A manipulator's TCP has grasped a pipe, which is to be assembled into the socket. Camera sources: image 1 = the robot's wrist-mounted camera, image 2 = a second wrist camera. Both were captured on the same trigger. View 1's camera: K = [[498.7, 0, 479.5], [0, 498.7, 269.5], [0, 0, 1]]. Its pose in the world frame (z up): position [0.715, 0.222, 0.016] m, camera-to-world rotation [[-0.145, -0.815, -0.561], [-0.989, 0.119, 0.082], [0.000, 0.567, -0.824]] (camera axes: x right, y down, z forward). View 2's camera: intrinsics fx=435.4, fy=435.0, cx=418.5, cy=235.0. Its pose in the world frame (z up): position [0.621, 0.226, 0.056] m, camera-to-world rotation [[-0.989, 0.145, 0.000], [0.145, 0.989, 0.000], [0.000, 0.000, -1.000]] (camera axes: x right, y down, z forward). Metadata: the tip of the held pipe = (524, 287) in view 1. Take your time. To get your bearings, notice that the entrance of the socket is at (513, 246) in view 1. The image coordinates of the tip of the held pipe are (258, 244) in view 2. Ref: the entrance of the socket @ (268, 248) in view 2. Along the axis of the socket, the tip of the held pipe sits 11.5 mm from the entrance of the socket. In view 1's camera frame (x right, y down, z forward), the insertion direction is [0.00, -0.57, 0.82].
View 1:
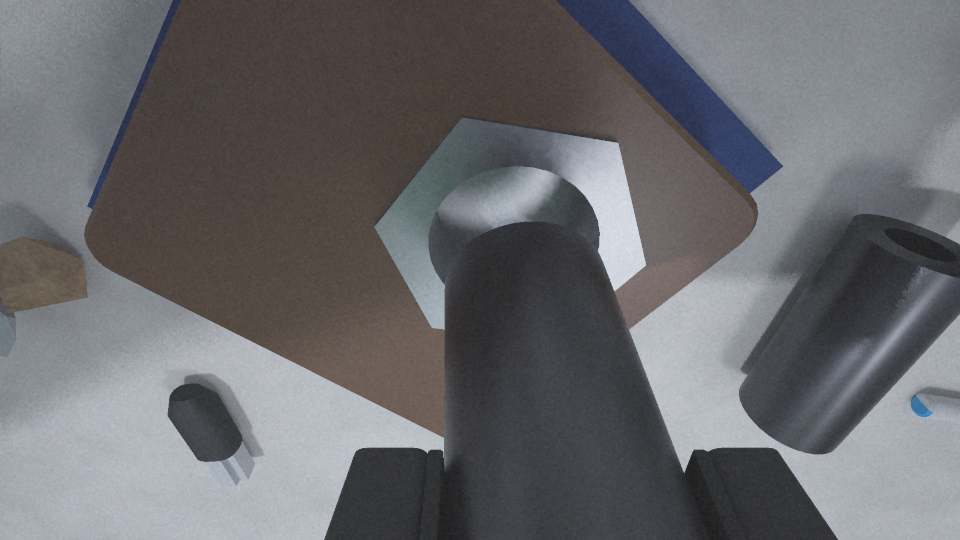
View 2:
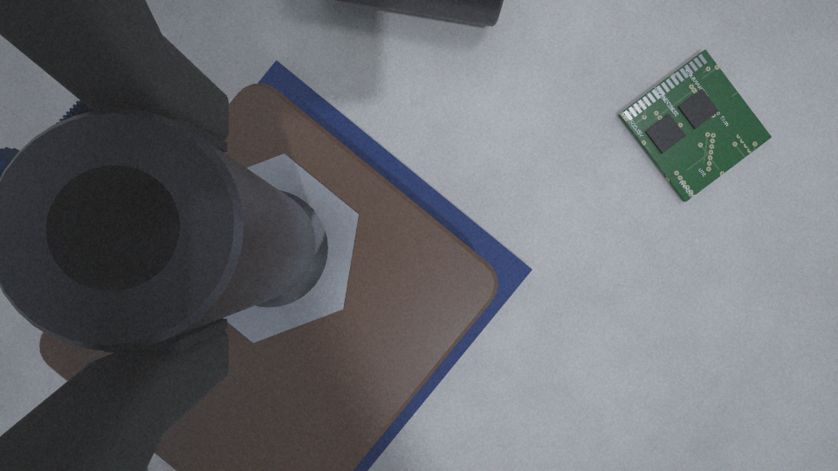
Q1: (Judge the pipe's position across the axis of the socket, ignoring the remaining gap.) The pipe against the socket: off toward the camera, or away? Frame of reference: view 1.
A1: away
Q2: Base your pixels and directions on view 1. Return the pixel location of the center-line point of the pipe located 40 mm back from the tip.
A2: (566, 520)
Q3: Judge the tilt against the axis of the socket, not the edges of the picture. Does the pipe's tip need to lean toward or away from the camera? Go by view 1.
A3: It needs to lean away from the camera.
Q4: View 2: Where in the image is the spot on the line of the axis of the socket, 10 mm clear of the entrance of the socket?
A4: (255, 249)
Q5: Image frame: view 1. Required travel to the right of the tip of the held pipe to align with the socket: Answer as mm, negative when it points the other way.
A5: -1.2
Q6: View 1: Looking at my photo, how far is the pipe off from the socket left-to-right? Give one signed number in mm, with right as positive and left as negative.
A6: +1.2 mm
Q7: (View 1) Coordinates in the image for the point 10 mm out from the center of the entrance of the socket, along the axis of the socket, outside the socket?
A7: (516, 276)
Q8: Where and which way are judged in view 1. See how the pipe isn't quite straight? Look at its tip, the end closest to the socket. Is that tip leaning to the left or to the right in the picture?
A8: Left
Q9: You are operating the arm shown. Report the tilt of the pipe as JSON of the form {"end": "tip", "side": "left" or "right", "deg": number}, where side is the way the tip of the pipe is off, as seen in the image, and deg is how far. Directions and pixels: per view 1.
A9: {"end": "tip", "side": "left", "deg": 2}
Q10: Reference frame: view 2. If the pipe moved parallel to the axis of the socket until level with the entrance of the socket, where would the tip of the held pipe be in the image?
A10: (273, 243)
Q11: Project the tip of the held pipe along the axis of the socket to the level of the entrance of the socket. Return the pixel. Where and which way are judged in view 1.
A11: (520, 252)
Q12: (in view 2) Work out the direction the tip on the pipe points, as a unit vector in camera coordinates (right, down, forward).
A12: [-0.09, 0.05, 0.99]
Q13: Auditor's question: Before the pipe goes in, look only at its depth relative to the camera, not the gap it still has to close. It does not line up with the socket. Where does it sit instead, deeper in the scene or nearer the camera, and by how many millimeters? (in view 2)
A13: Nearer the camera, 1.5 mm
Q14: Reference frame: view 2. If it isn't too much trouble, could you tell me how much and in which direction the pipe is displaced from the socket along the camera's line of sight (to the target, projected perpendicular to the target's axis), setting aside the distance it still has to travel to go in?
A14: 1.5 mm toward the camera
